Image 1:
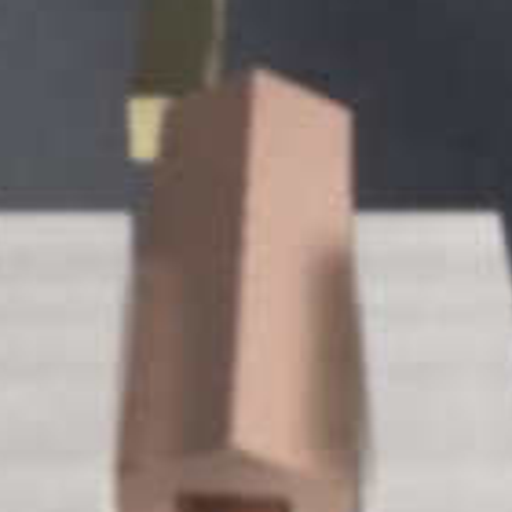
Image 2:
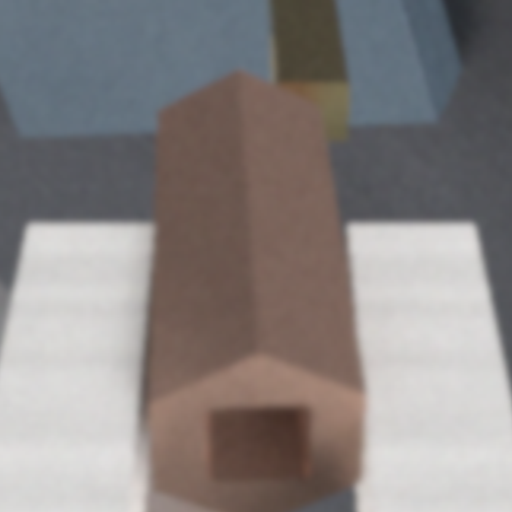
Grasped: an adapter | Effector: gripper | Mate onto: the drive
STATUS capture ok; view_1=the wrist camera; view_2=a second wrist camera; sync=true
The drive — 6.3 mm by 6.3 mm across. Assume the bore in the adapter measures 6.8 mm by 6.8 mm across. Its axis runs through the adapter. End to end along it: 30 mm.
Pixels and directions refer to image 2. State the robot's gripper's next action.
Move the adapter 6 mm to the right and 1 mm toward the viewer. Then push it straight on.

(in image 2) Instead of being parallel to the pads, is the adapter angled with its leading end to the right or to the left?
Left
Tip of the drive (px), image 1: (171, 129)
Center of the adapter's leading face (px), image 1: (255, 144)
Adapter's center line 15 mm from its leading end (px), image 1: (245, 310)
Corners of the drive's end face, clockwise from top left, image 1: (128, 98), (212, 99), (213, 160), (132, 158)
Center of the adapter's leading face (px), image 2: (239, 143)
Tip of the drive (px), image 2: (312, 112)
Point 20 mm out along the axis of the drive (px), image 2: (331, 283)
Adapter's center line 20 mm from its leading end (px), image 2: (250, 322)
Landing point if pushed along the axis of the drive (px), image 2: (238, 124)
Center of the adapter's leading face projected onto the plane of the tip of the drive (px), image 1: (255, 119)
